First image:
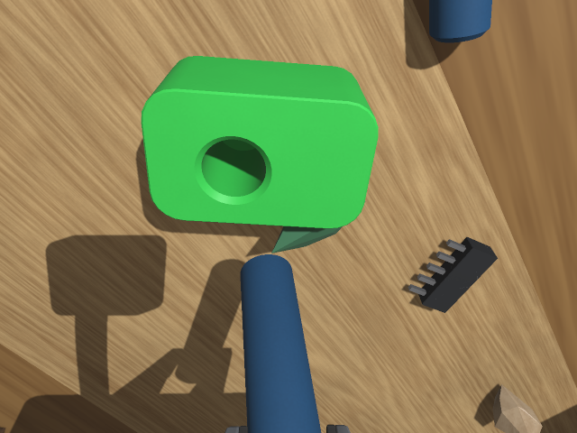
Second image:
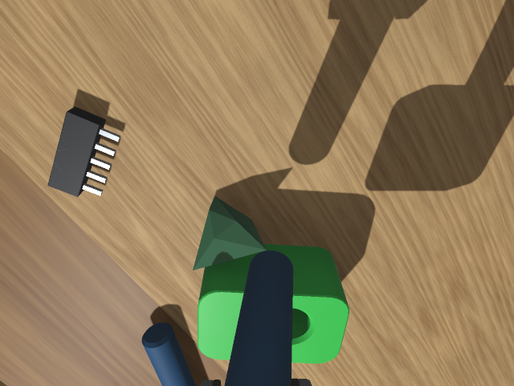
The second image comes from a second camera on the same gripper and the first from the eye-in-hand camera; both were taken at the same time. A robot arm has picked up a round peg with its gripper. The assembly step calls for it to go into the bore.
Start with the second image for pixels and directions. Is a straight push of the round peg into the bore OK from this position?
Not yet. Swing the round peg's tail end 5.8 degrees to the right and 5.3 degrees further from the camera, pivoting on its tip. Move the round peg 5.7 mm to the right and 40.6 mm further from the camera. Then push it straight in.
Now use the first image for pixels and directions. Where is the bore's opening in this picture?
[233, 172]
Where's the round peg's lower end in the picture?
[265, 269]
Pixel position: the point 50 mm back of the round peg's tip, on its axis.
[280, 395]
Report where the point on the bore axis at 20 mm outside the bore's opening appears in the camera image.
[226, 204]
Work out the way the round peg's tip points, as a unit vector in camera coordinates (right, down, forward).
[-0.12, -0.62, 0.78]
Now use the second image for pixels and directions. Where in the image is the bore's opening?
[289, 327]
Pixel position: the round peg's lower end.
[271, 267]
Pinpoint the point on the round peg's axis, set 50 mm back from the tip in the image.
[261, 354]
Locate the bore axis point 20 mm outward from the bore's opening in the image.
[293, 361]
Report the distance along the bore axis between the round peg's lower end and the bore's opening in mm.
3.0 mm
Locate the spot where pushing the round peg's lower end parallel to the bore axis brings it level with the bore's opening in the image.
[271, 262]
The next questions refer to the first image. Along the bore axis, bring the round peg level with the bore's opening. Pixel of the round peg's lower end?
[266, 264]
